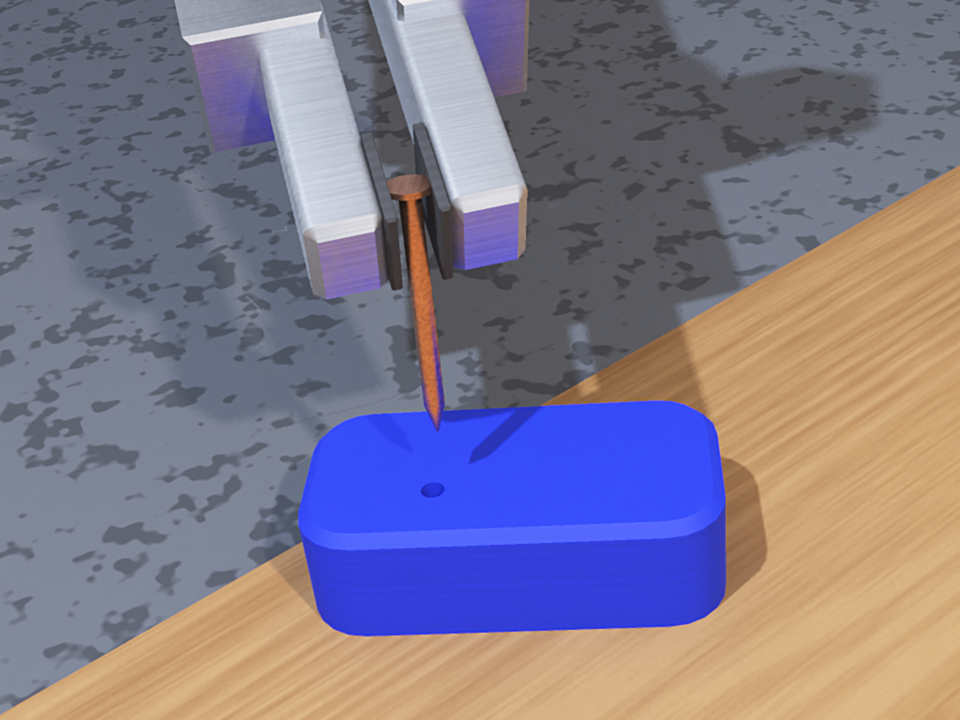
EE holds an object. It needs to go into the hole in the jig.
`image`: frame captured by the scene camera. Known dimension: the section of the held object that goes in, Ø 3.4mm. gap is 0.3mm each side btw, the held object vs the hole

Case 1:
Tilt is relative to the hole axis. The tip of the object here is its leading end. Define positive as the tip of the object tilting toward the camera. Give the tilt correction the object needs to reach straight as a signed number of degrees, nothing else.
-5

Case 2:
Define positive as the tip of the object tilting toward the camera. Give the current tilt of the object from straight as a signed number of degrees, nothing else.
5

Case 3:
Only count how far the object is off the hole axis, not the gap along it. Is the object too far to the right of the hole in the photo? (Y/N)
Y

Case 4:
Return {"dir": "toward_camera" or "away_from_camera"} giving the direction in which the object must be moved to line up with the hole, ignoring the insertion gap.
{"dir": "toward_camera"}

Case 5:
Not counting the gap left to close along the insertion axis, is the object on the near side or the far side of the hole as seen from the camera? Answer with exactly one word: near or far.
far

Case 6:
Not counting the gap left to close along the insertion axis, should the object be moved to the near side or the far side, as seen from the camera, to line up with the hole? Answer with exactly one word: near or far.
near
